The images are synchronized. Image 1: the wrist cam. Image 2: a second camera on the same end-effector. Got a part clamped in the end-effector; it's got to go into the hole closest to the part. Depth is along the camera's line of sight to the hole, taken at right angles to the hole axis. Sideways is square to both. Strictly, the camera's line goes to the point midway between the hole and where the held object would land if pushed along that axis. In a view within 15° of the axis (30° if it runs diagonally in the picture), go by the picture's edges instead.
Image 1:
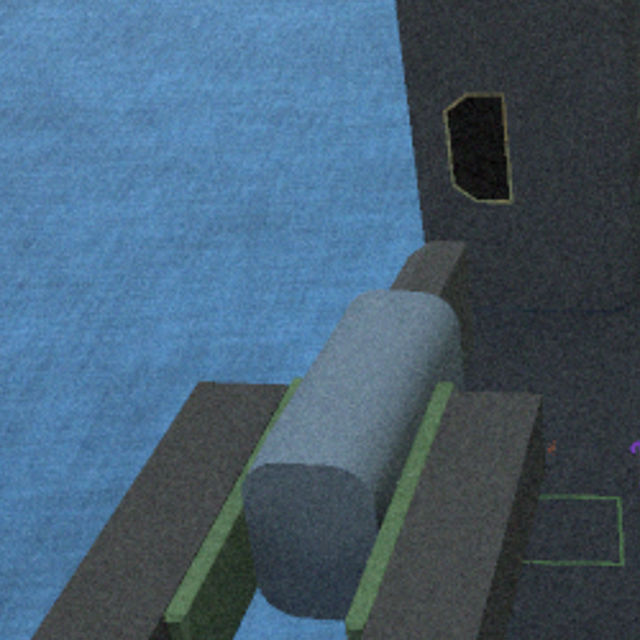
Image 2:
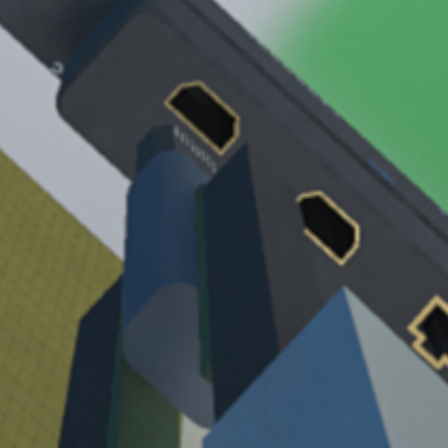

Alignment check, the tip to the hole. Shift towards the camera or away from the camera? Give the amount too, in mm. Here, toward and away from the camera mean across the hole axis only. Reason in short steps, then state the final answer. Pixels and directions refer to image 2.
Image 2: tip at (180, 157), hole at (205, 113)
Image 1: tip at (441, 295), hole at (478, 148)
Let g be the gap along the axis, d the offset away from image 2's camera, and s the offset to the right in image 2
s ≈ -5.4 mm
In image 2 it looks 7.0 mm out along the axis: 0.43 g + 0.9 d + 0.03 s = 7.0
In image 1 it looks 18.8 mm out along the axis: 0.46 g - 0.84 d - 0.28 s = 18.8
Solving: g = 27.8 mm, d = -5.3 mm
Answer: Away, 5.3 mm
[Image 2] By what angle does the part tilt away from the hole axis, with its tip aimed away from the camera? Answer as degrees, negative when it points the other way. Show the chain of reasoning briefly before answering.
Tip at (180, 157)
30 mm back along its center line: (188, 261)
If it were straight, that would be at (180, 262)
The difference has a component of 0.5 px towards the camera
At about 6.71 px/mm, that's 0.5 / 6.71 = 0.1 mm
Its rear end leans asin(0.1 / 30) = 0° that way
Answer: 0
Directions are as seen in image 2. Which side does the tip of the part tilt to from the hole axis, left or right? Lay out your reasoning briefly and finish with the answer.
Tip at (180, 157)
30 mm back along its center line: (188, 261)
If it were straight, that would be at (180, 262)
The difference has a component of 8.1 px right
At about 6.65 px/mm, that's 8.1 / 6.65 = 1.2 mm
Its rear end leans asin(1.2 / 30) = 2° that way, so its tip points left
Answer: Left
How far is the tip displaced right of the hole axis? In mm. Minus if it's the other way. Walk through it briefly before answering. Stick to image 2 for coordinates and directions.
Tip at (180, 157), hole at (205, 113)
Gap along the axis ≈ 27.8 mm
Pushed straight in, it lands at (180, 91)
Its miss has a component of 24.5 px left
Scale that way ≈ 4.53 px/mm
Offset = 24.5 / 4.53 = 5.4 mm
Answer: -5.4
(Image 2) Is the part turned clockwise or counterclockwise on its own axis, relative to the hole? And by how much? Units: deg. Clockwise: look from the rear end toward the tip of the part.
Clockwise, 1°
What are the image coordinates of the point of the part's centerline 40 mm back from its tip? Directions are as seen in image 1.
(343, 488)
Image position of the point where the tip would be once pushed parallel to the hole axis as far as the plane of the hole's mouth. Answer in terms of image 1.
(483, 196)
